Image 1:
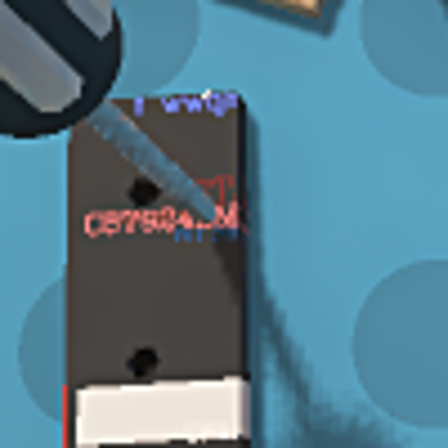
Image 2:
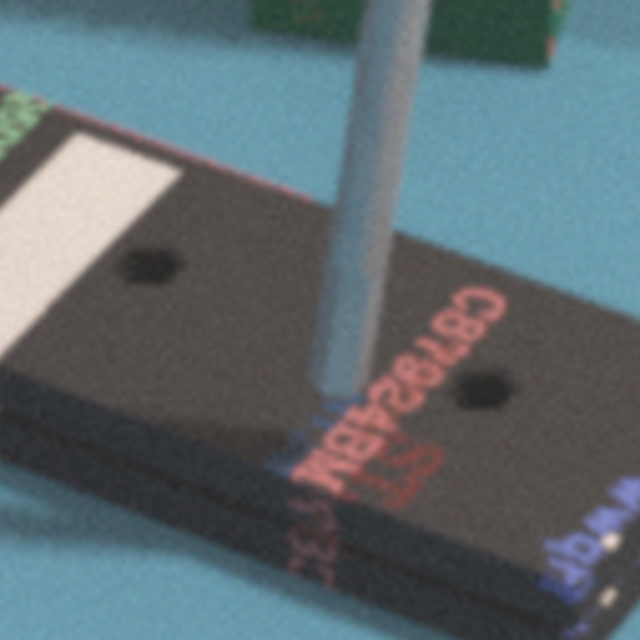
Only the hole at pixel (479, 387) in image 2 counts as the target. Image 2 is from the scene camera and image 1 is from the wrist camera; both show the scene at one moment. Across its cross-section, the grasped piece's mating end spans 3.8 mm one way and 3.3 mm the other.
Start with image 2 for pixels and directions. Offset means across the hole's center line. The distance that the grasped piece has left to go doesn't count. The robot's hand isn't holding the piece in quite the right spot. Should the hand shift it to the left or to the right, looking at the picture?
It should shift it to the right.
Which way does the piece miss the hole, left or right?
left
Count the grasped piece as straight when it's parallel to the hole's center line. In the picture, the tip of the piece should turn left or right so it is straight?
right
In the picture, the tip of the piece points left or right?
left
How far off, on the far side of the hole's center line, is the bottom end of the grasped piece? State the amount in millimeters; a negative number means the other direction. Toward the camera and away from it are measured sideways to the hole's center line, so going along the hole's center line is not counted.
-7.0
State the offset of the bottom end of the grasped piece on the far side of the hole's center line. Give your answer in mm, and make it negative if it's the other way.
-7.0
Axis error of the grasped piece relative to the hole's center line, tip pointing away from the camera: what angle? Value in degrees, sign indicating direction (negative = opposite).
-1.2
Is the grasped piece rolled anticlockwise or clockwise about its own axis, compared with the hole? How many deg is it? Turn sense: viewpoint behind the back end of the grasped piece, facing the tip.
Unclear from this view: somewhere between 23.0° clockwise and 10.0° anticlockwise. A closer look or another angle would help.
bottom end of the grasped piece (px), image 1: (205,212)
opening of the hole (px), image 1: (144,193)
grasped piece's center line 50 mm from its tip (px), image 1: (93,106)
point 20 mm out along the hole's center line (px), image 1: (110,166)
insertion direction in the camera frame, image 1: [0.03, 0.29, 0.96]
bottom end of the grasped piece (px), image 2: (337,382)
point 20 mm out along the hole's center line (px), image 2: (490,139)
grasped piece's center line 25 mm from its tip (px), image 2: (388,60)
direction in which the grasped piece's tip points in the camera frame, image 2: [-0.10, 0.70, 0.71]
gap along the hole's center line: 5.8 mm
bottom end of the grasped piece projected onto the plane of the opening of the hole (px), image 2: (335,452)
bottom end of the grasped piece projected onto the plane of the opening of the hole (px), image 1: (213,219)
